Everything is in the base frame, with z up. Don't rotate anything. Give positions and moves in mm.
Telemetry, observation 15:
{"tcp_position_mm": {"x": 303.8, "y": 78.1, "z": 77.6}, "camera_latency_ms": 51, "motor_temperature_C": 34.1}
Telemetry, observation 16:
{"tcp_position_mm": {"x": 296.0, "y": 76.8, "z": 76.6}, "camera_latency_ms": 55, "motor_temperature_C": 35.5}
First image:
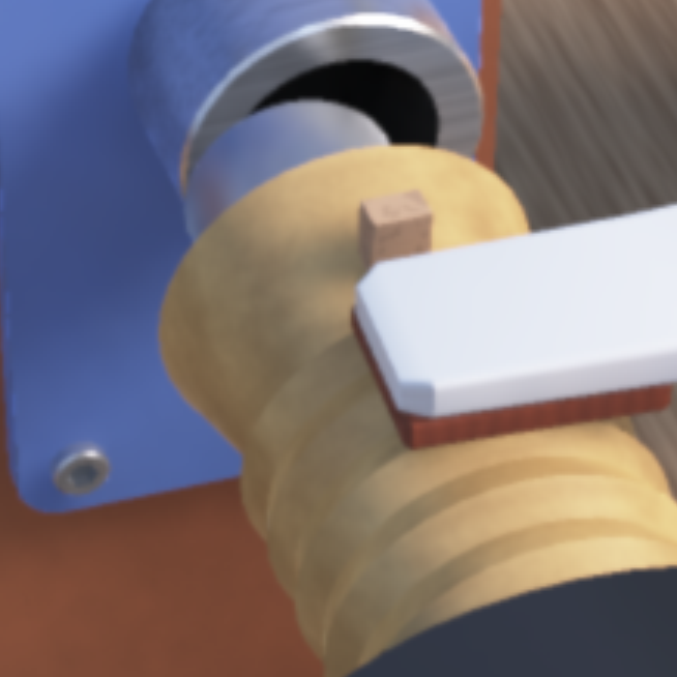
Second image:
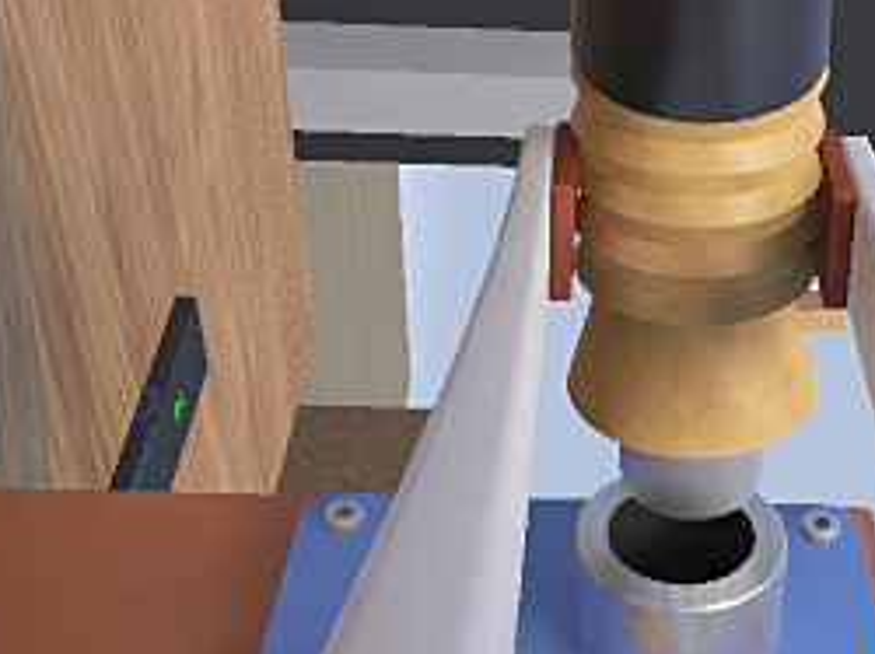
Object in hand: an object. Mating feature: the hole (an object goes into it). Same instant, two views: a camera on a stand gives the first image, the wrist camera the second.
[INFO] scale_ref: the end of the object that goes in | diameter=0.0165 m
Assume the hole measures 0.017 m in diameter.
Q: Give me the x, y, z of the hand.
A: {"x": 296.0, "y": 76.8, "z": 76.6}
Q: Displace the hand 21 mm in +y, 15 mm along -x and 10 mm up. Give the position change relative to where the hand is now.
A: {"x": -15.0, "y": 21.0, "z": 10.0}
